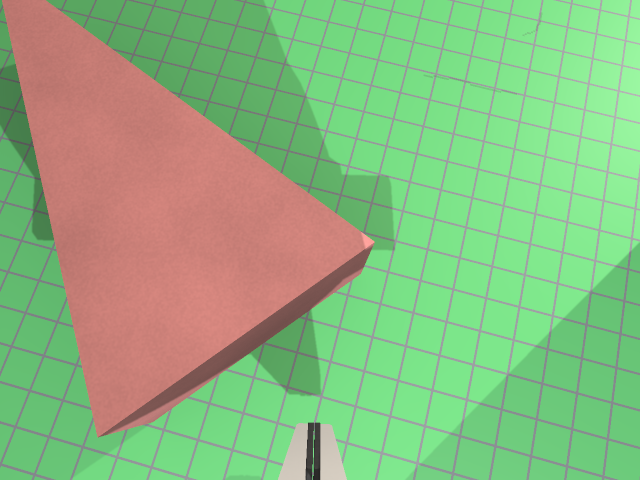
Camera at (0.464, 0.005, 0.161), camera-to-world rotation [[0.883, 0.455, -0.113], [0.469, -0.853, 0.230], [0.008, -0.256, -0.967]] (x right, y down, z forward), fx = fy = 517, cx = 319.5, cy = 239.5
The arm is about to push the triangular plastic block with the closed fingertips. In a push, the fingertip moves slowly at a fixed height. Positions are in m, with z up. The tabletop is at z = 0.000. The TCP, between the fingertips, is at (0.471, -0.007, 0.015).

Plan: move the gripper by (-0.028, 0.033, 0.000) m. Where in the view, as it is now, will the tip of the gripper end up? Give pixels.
(282, 274)

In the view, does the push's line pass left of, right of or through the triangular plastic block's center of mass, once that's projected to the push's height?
Right of it

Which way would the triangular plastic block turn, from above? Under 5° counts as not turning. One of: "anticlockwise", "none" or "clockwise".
anticlockwise
